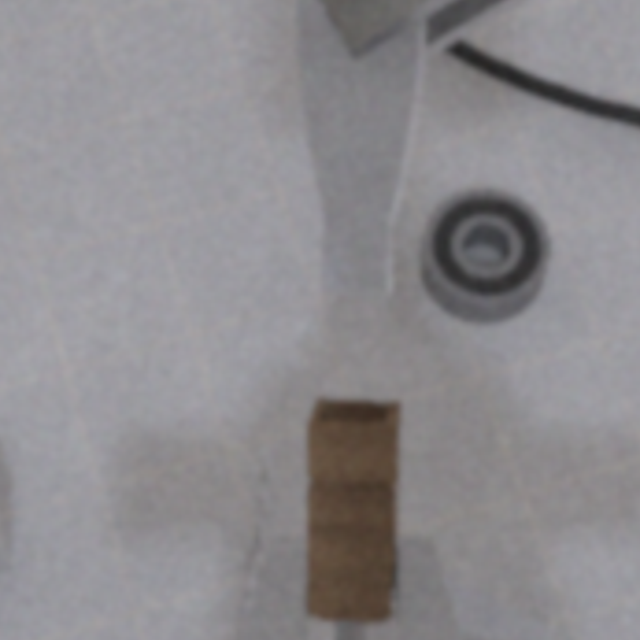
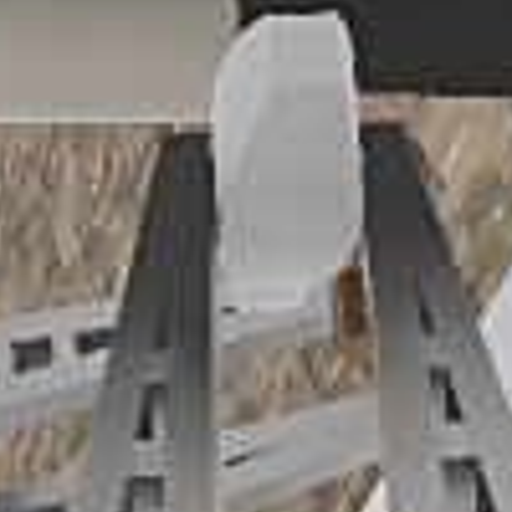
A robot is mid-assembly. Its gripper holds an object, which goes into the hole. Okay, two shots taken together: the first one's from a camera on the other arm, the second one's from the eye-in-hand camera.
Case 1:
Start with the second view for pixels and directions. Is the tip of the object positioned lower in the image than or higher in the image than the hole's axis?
Lower

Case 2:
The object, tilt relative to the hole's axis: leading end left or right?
Left

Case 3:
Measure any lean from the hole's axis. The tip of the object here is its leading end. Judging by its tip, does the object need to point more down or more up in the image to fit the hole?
up
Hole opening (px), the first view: (355, 412)
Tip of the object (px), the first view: (357, 292)
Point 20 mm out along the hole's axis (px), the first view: (358, 231)
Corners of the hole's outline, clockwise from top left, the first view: (325, 401), (389, 404), (386, 424), (319, 421)
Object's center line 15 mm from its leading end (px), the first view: (360, 144)
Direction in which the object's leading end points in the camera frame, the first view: [-0.02, 1.00, 0.01]
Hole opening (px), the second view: (376, 299)
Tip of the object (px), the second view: (267, 277)
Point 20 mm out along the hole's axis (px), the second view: (319, 249)
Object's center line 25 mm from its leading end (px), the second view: (281, 187)
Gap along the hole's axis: 15.1 mm
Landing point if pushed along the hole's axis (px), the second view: (313, 312)
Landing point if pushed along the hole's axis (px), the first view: (355, 432)

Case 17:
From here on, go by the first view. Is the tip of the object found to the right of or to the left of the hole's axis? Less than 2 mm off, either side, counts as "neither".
neither
